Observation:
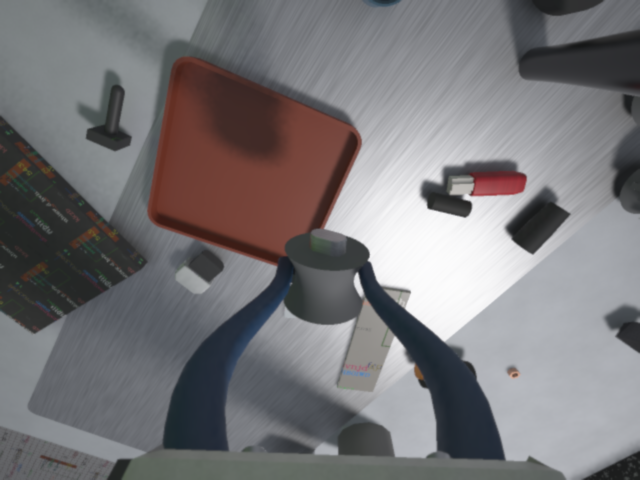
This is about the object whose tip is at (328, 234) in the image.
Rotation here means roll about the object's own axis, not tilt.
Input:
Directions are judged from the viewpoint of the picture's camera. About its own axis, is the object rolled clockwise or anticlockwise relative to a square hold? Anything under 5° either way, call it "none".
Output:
Clockwise

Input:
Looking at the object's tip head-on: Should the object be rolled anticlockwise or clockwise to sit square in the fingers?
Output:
Anticlockwise

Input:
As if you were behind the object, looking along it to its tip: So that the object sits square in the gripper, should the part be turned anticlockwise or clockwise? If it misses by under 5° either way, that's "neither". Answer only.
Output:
Clockwise
